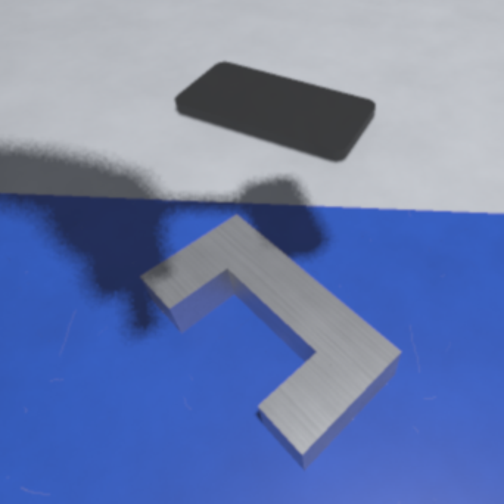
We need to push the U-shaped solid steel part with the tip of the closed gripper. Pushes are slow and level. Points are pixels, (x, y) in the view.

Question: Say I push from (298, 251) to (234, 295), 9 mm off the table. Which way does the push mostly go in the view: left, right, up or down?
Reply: left

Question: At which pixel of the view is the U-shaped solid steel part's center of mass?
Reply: (274, 317)

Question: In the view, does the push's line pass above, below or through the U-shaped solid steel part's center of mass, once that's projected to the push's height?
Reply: Above it

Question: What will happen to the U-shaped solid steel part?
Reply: It slides, and turns counterclockwise by about 25° (seen from above).
